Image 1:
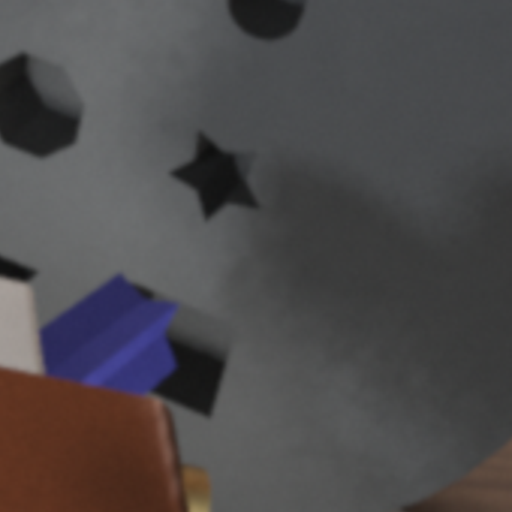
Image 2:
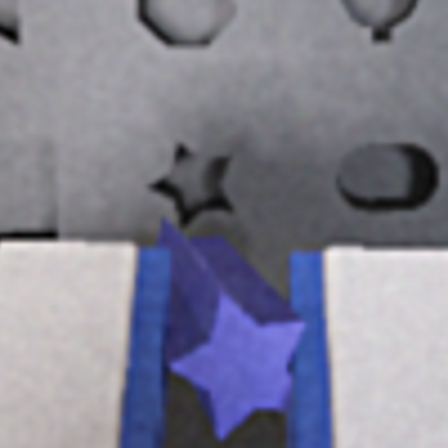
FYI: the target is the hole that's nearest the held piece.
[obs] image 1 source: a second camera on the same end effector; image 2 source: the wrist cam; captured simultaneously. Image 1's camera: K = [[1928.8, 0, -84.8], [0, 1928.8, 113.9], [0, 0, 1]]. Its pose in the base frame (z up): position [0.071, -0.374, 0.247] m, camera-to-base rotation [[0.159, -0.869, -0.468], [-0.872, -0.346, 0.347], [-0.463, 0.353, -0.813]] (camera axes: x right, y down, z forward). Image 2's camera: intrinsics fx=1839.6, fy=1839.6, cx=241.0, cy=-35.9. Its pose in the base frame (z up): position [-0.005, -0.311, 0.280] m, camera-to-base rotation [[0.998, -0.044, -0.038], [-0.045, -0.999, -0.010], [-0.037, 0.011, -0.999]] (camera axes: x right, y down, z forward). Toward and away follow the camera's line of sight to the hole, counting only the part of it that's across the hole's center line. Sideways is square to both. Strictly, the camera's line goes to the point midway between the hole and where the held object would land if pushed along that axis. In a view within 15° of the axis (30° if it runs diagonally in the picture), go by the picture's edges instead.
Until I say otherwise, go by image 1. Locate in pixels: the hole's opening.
(217, 177)

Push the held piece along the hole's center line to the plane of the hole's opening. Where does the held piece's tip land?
(251, 187)

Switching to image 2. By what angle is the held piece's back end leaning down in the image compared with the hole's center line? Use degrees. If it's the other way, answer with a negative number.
-2.9

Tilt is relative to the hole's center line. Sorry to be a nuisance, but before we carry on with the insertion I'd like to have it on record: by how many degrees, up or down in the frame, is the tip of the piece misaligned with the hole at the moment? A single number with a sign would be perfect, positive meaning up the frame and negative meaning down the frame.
-2.9°

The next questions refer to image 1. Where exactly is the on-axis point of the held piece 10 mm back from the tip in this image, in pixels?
(88, 363)

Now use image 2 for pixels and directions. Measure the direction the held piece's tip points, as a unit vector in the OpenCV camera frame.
[-0.12, 0.04, 0.99]

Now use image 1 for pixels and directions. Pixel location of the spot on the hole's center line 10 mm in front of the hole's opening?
(182, 217)

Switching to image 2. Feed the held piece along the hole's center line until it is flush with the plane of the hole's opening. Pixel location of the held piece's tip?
(198, 217)

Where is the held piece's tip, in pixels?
(177, 266)

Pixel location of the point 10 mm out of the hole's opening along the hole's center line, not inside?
(188, 197)

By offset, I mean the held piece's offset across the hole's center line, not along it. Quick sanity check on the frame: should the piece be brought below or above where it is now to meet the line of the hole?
Above

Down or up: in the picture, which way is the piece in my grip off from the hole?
down

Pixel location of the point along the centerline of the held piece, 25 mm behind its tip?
(204, 306)

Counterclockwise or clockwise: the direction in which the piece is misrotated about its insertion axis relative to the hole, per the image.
clockwise

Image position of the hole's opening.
(194, 185)

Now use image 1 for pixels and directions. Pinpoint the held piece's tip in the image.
(134, 326)

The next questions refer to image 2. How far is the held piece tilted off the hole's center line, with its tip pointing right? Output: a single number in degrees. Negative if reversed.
-8.8

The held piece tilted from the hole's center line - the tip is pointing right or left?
Left
